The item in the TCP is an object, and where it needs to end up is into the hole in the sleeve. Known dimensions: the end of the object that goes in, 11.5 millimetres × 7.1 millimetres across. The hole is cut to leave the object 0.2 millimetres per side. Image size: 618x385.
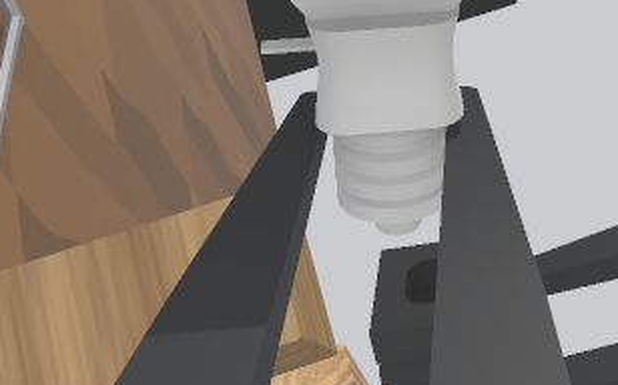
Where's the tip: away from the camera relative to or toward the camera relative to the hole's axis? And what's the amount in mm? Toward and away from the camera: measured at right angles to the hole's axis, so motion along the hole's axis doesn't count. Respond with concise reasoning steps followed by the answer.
Tip at [397, 214], hole at [427, 280]
Gap along the axis ≈ 16.9 mm
Pushed straight in, it lands at [418, 304]
Its miss has a component of 20.2 px toward the camera
Scale that way ≈ 3.72 px/mm
Offset = 20.2 / 3.72 = 5.4 mm
Answer: toward, 5.4 mm

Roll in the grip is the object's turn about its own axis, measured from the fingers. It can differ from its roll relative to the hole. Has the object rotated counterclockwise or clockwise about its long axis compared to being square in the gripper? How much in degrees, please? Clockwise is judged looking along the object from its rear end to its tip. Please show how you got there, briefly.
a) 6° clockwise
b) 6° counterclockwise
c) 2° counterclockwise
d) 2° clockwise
Across its tip, its midline runs from [375, 216] to [419, 212]
Square in the fingers, that would run from [375, 215] to [419, 214]
So it's rolled about 6° counterclockwise
Answer: b

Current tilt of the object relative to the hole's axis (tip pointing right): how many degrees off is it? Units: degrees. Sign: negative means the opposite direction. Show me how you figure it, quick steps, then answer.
Tip at [397, 214]
30 mm back along its center line: [384, 38]
If it were straight, that would be at [357, 39]
The difference has a component of 26.8 px right
At about 7.03 px/mm, that's 26.8 / 7.03 = 3.8 mm
Its rear end leans asin(3.8 / 30) = 7° that way, so its tip points left
Answer: -7

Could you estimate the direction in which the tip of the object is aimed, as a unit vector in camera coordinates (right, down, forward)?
[0.03, 0.92, 0.40]

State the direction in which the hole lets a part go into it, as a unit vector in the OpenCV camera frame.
[0.16, 0.91, 0.38]

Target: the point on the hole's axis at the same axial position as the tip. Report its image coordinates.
[408, 193]
